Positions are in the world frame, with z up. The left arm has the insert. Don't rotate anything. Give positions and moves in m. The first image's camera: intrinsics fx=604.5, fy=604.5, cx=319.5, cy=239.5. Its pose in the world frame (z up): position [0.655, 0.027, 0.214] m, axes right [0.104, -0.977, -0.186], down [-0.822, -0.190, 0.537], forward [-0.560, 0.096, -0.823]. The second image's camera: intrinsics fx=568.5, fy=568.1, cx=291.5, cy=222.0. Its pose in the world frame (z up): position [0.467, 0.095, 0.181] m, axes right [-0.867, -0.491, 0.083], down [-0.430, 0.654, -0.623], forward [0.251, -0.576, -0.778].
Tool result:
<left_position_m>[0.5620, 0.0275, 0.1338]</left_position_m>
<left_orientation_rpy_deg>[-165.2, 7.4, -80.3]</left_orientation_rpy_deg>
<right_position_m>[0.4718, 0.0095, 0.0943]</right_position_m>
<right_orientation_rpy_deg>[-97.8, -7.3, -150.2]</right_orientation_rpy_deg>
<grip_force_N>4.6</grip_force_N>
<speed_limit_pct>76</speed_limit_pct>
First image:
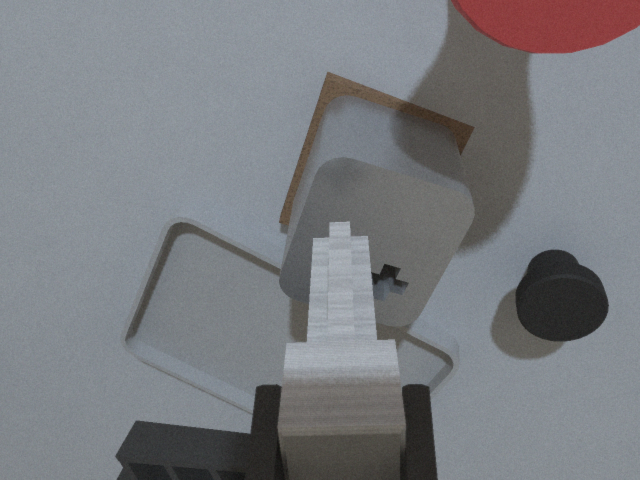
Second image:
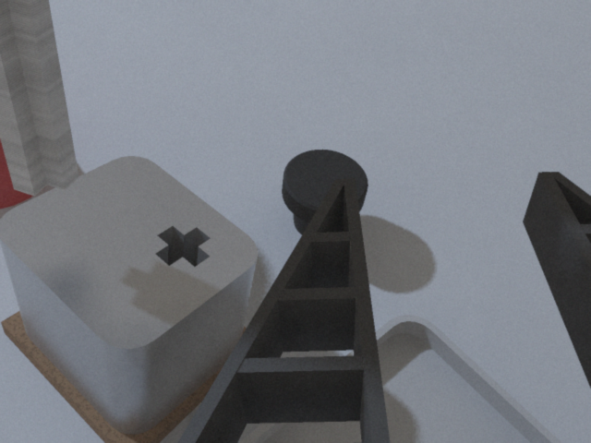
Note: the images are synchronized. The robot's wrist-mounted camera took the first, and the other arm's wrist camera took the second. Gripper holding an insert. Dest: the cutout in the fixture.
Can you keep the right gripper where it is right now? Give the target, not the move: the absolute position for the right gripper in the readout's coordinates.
[0.4718, 0.0095, 0.0943]
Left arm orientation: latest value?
[-165.2, 7.4, -80.3]
